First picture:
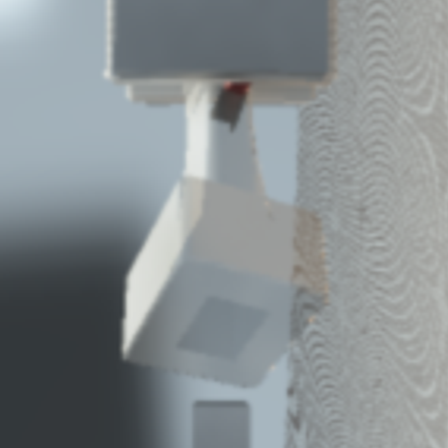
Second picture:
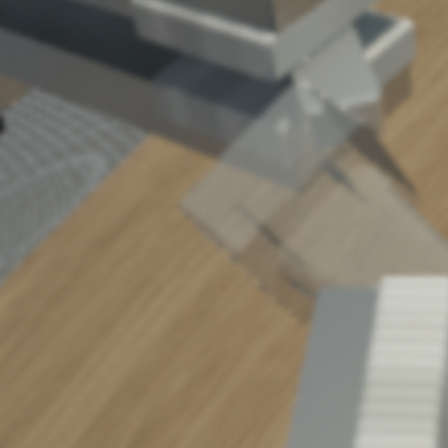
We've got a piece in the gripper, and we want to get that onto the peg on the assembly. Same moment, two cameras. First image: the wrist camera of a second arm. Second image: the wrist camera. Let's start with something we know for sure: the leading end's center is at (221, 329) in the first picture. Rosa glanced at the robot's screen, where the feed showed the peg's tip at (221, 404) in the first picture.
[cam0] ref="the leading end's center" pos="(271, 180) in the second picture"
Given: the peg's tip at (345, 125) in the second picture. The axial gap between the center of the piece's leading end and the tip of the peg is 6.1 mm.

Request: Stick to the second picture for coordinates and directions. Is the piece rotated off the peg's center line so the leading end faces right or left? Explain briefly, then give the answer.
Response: Leading end at (271, 180)
10 mm back along its center line: (330, 225)
If it were straight, that would be at (289, 243)
The difference has a component of 45.0 px right
At about 10.56 px/mm, that's 45.0 / 10.56 = 4.3 mm
Its rear end leans asin(4.3 / 10) = 25° that way, so its leading end points left
Answer: Left
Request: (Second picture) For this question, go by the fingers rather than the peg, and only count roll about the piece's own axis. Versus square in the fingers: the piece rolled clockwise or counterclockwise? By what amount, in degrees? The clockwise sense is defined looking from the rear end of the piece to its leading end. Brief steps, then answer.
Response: Across its leading end, its midline runs from (212, 243) to (331, 118)
Square in the fingers, that would run from (199, 220) to (340, 142)
So it's rolled about 24° counterclockwise
Answer: Counterclockwise, 24 deg
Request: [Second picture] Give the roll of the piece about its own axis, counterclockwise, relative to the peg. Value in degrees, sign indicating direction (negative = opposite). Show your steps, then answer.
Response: Across its leading end, its midline runs from (212, 243) to (331, 118)
Matched to the peg, that would run from (199, 221) to (340, 141)
So it's rolled about 23° counterclockwise
Answer: 23
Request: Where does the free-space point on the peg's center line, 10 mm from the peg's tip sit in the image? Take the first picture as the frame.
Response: (221, 311)
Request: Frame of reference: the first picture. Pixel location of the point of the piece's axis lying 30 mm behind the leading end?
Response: (219, 127)
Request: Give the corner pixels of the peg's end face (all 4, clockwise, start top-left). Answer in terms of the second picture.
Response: (309, 114), (377, 100), (381, 135), (315, 150)
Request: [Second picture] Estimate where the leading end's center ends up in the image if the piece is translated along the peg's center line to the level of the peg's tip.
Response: (262, 145)
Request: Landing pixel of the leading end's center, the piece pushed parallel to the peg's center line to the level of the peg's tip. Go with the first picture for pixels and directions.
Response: (221, 392)
